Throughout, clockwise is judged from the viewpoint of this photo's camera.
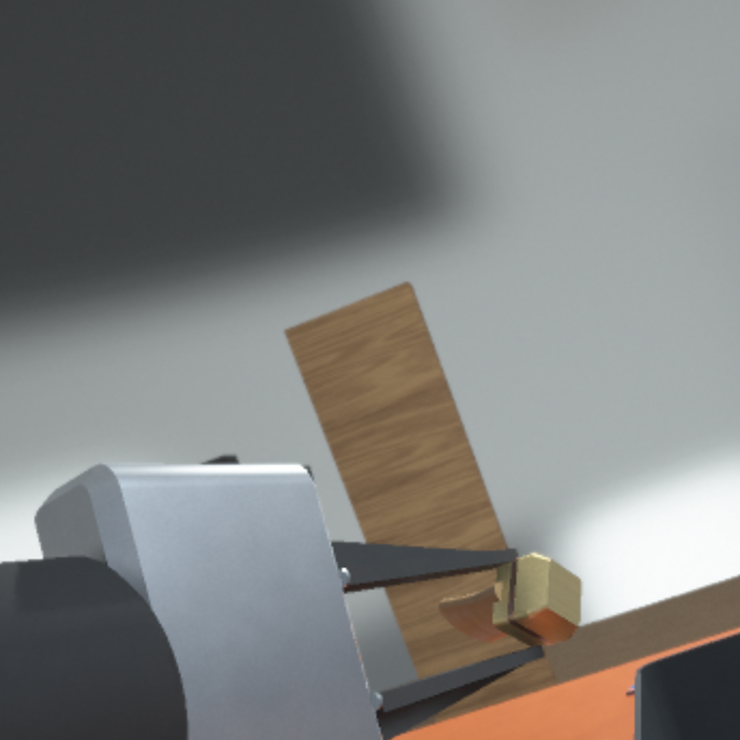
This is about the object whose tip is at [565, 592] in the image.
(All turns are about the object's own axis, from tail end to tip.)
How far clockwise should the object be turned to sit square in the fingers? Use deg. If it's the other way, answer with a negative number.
-30
